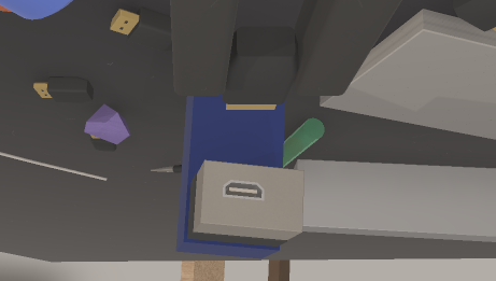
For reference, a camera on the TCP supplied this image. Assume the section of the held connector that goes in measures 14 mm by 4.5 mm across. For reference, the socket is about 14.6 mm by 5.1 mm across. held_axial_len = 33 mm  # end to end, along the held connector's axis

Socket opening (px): x=243, y=189

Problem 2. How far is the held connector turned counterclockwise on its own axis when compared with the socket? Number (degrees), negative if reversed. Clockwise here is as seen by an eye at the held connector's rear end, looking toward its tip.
4

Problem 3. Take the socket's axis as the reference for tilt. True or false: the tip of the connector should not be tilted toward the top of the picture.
False
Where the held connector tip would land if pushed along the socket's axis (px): x=213, y=162

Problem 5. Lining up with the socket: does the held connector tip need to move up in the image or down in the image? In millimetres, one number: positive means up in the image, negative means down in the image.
-10.6

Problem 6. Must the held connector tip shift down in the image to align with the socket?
Yes
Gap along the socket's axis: 59.5 mm
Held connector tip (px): x=249, y=102
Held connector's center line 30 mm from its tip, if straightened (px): x=280, y=52
